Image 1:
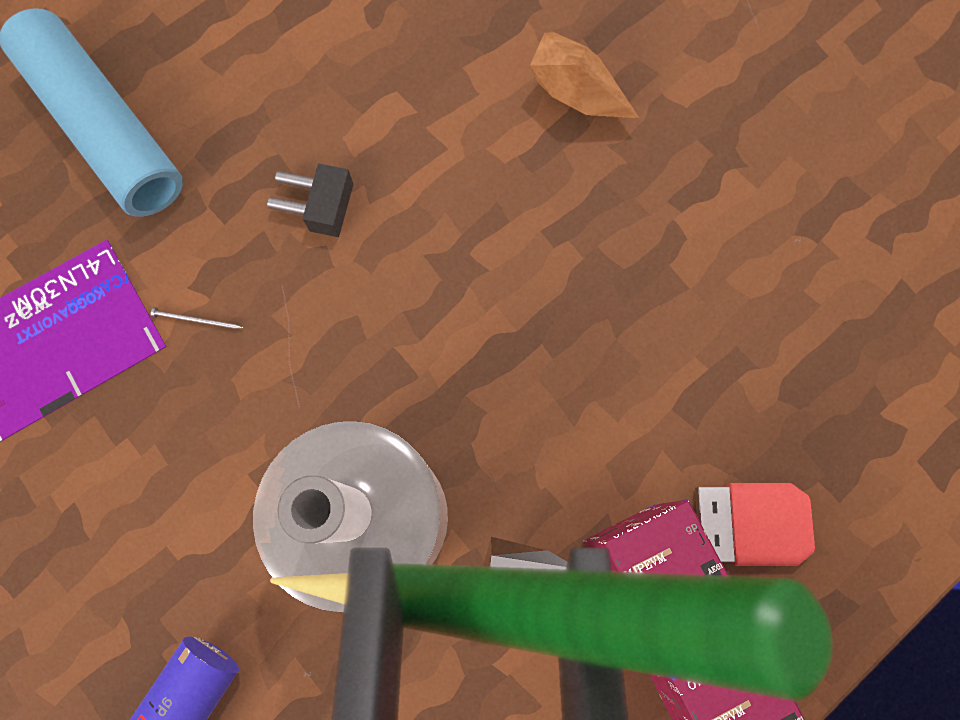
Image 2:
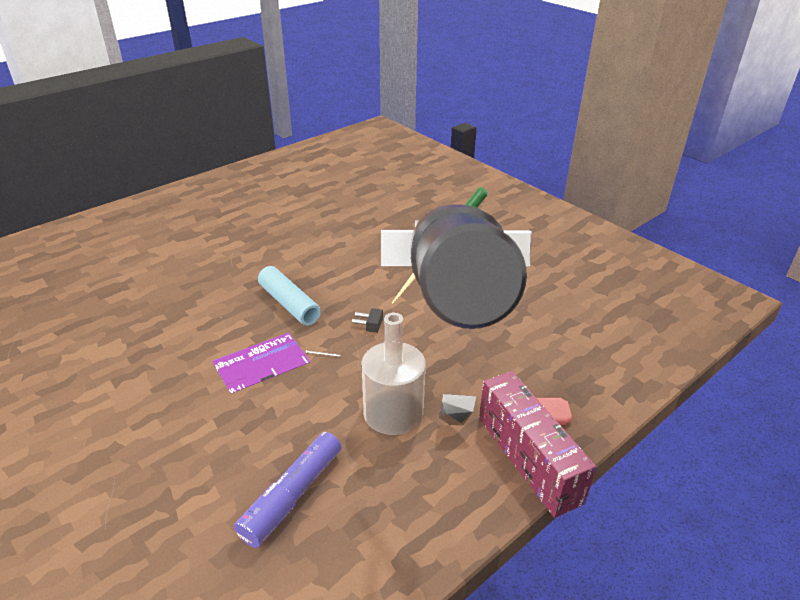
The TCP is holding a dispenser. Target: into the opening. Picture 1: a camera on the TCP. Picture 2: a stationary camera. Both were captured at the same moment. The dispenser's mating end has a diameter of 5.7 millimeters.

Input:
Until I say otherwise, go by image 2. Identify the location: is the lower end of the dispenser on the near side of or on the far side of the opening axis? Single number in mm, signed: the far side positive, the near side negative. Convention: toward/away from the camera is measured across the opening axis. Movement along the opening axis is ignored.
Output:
-14.8
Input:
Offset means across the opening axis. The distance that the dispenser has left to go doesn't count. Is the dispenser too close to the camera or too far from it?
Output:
Too close
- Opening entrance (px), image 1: [310, 509]
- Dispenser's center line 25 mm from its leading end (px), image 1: [319, 585]
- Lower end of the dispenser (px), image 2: [392, 303]
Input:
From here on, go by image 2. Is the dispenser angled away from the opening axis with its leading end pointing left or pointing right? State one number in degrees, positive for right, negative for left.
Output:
-33
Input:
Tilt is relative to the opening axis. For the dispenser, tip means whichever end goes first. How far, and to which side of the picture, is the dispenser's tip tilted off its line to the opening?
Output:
33° to the left
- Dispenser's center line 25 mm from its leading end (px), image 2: [409, 281]
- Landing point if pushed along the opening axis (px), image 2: [392, 329]
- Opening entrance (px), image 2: [393, 318]
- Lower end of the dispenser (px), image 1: [273, 580]
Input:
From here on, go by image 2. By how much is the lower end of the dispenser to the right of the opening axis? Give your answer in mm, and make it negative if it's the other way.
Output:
-1.0
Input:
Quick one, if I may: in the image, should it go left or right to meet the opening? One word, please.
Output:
right
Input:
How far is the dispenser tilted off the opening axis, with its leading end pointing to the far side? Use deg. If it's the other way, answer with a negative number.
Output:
-1
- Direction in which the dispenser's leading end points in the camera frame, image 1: [-0.54, 0.20, 0.82]
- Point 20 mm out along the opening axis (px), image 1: [291, 506]
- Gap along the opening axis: 27.8 mm
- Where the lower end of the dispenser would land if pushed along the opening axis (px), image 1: [303, 573]
